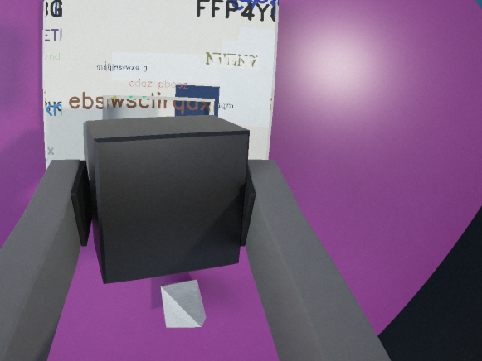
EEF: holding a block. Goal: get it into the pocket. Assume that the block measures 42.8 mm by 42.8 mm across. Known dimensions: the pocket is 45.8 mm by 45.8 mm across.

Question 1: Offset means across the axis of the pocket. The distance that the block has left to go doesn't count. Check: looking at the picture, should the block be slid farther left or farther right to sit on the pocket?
Farther left
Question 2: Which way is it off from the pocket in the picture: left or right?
Right
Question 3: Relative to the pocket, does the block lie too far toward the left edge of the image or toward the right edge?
It lies too far toward the right edge.
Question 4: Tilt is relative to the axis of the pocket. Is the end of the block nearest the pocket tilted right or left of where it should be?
left
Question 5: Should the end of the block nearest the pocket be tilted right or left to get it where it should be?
right
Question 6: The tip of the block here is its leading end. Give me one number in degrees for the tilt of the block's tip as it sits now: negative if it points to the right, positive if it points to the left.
+17.9°
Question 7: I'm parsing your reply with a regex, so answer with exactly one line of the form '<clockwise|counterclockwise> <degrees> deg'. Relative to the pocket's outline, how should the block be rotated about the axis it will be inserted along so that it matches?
clockwise 1.7 deg
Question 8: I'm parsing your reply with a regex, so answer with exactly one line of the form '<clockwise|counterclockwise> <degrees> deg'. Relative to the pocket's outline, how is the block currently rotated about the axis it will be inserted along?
counterclockwise 1.7 deg
